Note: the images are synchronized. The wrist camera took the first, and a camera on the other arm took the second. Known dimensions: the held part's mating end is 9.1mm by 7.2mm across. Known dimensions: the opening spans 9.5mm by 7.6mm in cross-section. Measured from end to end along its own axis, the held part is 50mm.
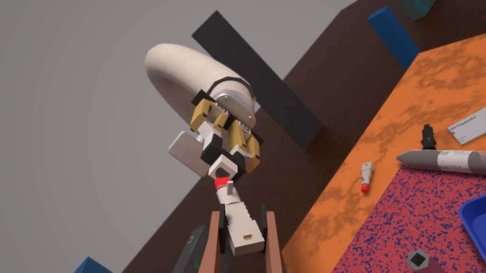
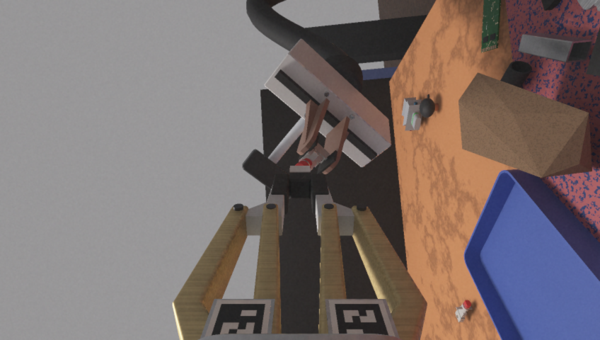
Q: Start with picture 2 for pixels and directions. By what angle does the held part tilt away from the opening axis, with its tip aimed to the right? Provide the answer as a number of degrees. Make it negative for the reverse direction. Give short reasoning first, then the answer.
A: Tip at [300, 169]
50 mm back along its center line: [321, 150]
If it were straight, that would be at [300, 148]
The difference has a component of 21.6 px to the right
At about 1.17 px/mm, that's 21.6 / 1.17 = 18.5 mm
Its rear end leans asin(18.5 / 50) = 22° that way, so its tip points to the left
So: -22
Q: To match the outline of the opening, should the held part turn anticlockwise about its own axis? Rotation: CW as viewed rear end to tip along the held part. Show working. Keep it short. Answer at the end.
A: Across its tip, its midline runs from [295, 165] to [304, 173]
Matched to the opening, that would run from [294, 168] to [305, 170]
So it's rolled about 39° anticlockwise
So: No
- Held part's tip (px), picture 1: [222, 181]
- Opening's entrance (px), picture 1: [222, 173]
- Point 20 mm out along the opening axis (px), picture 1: [221, 188]
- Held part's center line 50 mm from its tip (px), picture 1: [249, 248]
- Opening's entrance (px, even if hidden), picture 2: [300, 174]
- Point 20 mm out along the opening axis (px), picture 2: [300, 164]
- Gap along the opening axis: 9.9 mm
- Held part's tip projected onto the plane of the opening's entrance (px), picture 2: [300, 174]
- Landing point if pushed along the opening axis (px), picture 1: [222, 174]
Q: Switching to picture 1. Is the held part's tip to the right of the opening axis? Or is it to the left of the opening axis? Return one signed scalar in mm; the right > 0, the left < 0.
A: 0.0
